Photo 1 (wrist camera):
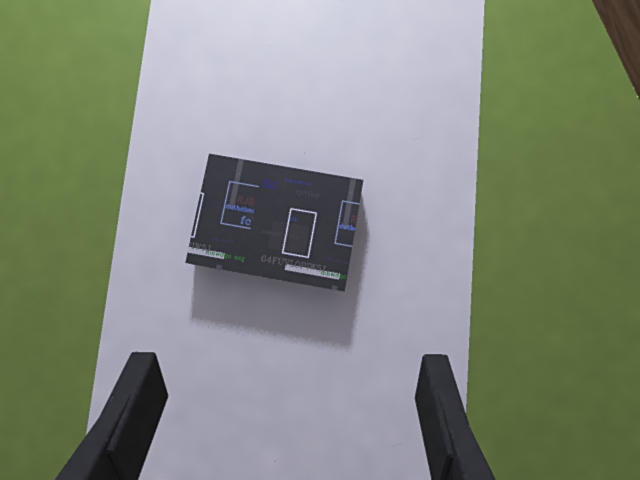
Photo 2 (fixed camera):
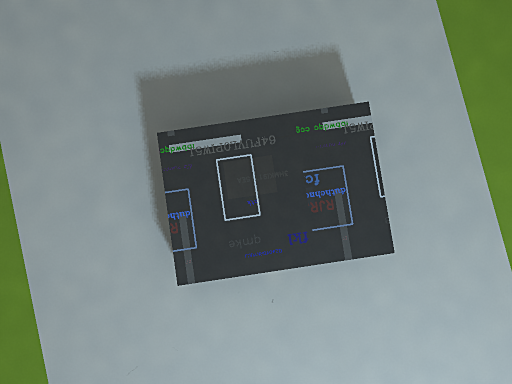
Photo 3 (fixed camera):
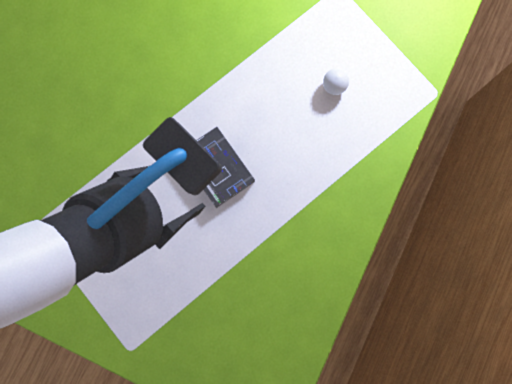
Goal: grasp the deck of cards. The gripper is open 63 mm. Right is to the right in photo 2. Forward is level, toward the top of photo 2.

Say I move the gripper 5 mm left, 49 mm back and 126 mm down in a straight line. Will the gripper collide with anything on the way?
No
